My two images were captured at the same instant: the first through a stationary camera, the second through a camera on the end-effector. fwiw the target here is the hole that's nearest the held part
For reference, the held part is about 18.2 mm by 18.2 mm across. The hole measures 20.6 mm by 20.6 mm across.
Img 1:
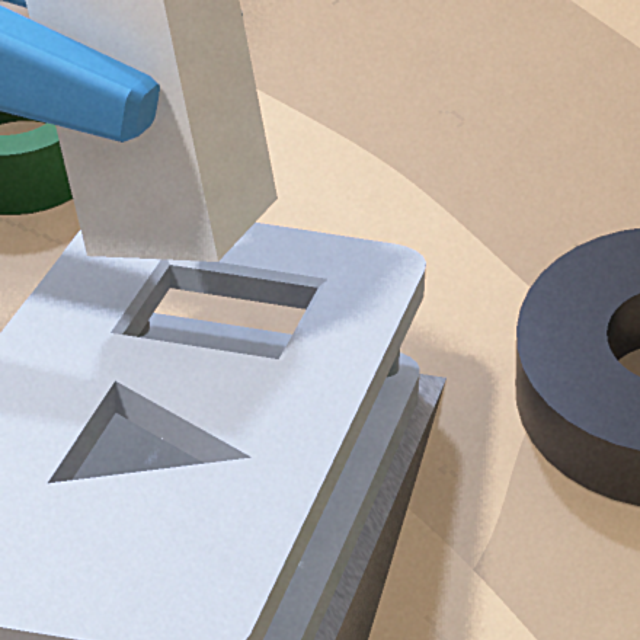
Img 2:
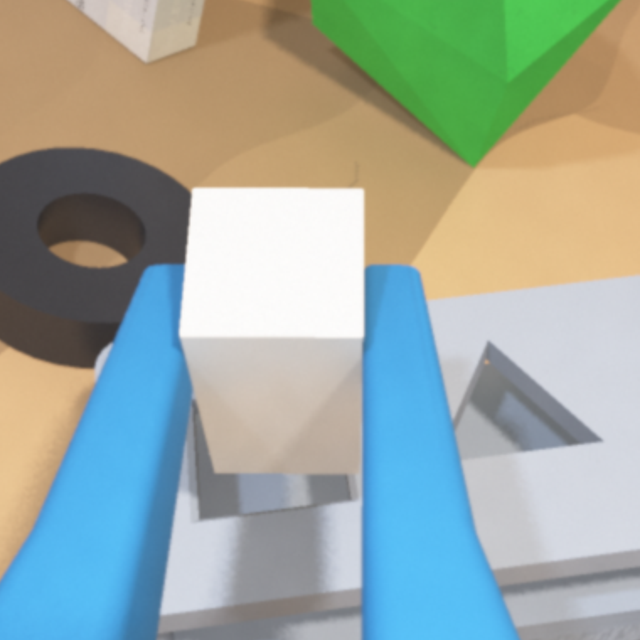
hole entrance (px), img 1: [222, 305]
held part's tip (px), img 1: [184, 226]
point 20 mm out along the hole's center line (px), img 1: [223, 168]
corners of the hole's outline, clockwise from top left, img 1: [169, 258], [318, 281], [277, 355], [120, 330]
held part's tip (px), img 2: [289, 408]
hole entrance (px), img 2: [268, 443]
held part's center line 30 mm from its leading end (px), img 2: [277, 285]
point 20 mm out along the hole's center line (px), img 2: [255, 351]
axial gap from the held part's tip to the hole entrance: 13 mm
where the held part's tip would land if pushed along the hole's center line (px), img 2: [295, 464]
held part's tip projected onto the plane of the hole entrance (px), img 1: [184, 312]

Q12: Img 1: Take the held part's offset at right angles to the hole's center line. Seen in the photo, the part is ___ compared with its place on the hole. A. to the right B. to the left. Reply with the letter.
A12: B

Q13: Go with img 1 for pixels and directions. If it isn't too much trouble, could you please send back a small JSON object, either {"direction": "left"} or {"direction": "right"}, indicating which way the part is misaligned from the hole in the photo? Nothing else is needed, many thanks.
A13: {"direction": "left"}

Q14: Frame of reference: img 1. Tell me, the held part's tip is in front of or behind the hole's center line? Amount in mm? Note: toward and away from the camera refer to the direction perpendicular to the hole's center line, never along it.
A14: in front, 2 mm

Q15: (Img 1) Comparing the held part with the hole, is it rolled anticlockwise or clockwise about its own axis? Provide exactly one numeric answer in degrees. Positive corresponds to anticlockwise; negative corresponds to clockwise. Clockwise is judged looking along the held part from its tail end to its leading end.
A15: -8.2

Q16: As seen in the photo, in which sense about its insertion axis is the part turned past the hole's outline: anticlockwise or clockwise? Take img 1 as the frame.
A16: clockwise

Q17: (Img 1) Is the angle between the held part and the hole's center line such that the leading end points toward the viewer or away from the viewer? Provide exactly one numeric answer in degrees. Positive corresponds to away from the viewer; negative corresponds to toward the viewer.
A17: -3.2

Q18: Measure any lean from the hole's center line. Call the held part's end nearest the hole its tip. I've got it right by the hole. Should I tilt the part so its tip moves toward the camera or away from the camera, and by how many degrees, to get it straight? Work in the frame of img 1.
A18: Tip away from the camera, 3.2°

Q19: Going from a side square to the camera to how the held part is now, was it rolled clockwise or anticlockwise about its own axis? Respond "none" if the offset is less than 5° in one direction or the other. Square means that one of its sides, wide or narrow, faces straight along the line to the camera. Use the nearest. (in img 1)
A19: clockwise

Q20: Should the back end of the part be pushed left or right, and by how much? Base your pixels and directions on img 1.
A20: Right, 11.0°

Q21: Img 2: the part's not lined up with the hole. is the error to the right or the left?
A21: to the right

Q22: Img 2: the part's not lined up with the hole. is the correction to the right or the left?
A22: to the left
